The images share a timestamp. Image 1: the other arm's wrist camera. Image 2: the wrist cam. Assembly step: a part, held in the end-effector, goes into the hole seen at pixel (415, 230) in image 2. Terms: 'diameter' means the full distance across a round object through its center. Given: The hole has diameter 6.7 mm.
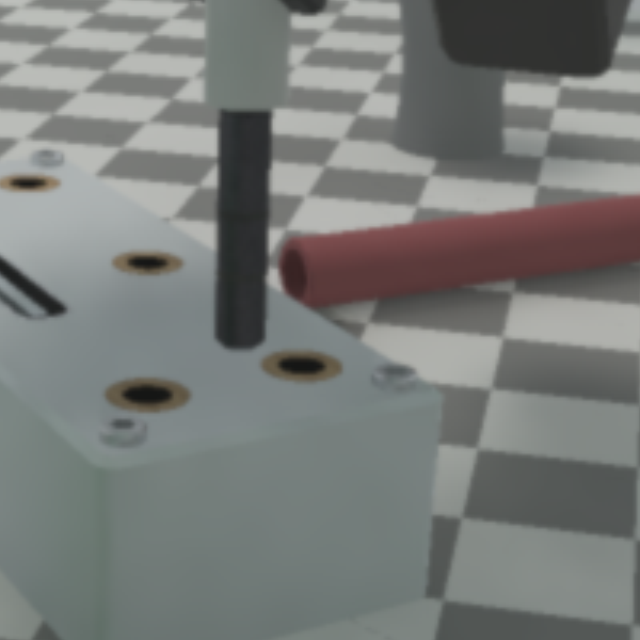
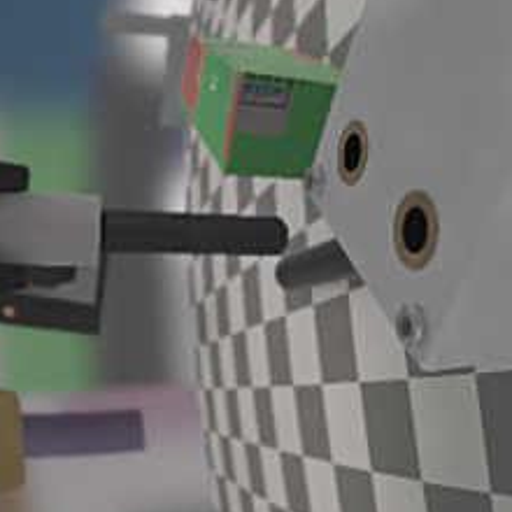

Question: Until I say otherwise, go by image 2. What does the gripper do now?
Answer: Move the part 1 mm up in the image and 22 mm toward the camera. Then push it straight in.
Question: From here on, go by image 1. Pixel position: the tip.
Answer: (239, 345)
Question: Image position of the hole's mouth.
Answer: (301, 365)
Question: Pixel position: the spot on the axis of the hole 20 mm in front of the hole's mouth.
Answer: (308, 224)
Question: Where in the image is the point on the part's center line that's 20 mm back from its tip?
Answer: (243, 185)
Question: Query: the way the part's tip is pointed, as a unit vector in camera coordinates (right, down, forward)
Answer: [-0.02, 0.92, 0.39]
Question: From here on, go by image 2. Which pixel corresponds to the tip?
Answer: (283, 236)
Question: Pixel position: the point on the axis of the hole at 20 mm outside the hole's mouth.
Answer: (278, 226)
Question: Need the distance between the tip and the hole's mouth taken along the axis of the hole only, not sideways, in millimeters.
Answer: 11
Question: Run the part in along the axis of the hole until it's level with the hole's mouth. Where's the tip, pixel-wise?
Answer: (342, 237)
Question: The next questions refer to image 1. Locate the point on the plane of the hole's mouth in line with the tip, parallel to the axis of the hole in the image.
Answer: (236, 425)
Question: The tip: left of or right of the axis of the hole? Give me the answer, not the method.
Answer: Left
